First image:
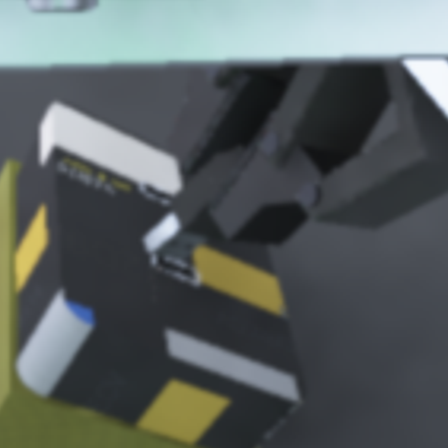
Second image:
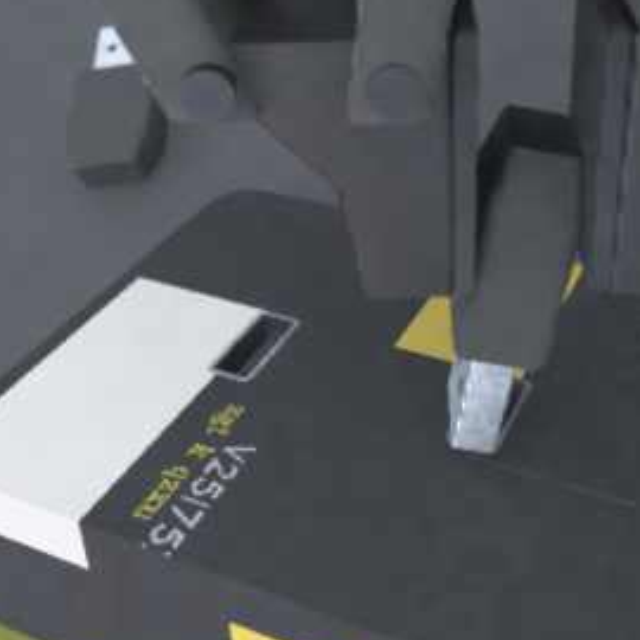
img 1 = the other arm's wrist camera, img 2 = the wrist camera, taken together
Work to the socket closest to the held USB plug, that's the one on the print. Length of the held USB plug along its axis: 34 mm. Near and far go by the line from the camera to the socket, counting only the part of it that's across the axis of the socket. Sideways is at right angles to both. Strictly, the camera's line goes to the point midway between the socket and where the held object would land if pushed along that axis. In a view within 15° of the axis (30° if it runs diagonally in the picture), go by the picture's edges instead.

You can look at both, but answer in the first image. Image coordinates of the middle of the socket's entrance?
(175, 268)
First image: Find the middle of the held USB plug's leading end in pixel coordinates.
(163, 250)
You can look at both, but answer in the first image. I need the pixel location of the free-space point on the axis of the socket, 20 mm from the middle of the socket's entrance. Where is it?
(219, 206)
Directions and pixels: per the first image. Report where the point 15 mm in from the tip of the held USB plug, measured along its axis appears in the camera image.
(204, 214)
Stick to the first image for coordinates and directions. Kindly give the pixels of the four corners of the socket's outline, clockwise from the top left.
(153, 253), (194, 270), (197, 282), (155, 265)
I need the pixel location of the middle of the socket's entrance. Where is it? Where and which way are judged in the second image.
(489, 410)
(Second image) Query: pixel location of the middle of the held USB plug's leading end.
(469, 418)
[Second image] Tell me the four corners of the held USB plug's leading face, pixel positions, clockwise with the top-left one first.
(447, 384), (486, 391), (493, 455), (451, 448)
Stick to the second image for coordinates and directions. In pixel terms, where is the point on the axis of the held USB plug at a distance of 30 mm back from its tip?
(532, 168)
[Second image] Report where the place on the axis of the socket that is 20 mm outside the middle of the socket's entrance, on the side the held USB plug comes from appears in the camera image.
(494, 263)
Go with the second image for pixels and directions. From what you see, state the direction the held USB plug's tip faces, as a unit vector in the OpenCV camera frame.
[-0.18, 0.89, 0.41]
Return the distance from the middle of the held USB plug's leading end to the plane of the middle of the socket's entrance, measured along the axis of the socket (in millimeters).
2.9 mm
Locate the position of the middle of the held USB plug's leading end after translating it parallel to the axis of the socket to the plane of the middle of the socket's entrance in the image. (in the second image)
(469, 438)
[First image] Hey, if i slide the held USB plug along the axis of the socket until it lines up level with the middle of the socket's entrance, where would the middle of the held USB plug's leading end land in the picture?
(157, 259)
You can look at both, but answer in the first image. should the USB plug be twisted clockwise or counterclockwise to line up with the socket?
clockwise
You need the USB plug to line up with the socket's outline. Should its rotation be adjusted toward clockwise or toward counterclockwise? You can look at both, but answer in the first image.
It should be adjusted toward clockwise.
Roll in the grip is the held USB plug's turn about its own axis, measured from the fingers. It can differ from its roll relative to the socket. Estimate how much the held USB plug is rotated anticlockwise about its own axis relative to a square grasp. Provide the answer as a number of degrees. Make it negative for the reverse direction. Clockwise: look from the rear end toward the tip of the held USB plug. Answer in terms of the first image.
-1
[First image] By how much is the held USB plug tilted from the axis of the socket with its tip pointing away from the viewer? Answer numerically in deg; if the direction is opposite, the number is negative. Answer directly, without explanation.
+3
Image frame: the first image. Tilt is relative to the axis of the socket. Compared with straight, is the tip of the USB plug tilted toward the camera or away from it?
The tip is tilted 3° away from the camera.
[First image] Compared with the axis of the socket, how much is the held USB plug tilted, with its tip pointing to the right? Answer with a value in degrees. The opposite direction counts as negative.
-13
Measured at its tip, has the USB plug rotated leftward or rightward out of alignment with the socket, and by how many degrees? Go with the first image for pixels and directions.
Leftward, 13°
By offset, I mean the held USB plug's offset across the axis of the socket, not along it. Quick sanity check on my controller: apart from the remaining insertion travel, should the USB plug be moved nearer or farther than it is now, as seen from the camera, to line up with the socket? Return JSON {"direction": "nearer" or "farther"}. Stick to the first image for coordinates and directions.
{"direction": "farther"}
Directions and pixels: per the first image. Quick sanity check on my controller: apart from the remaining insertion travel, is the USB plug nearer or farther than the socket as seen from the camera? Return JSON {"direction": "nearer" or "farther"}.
{"direction": "nearer"}
